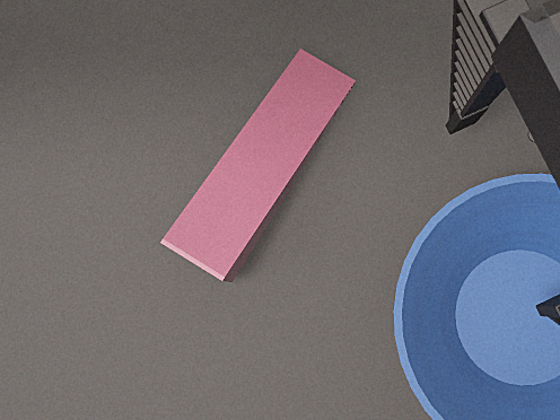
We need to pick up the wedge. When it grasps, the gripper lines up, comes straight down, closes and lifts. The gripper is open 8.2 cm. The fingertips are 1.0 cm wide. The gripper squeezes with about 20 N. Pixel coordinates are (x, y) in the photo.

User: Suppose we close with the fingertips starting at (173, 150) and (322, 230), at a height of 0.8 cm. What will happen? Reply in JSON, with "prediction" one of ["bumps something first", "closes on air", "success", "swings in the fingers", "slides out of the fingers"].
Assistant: {"prediction": "success"}
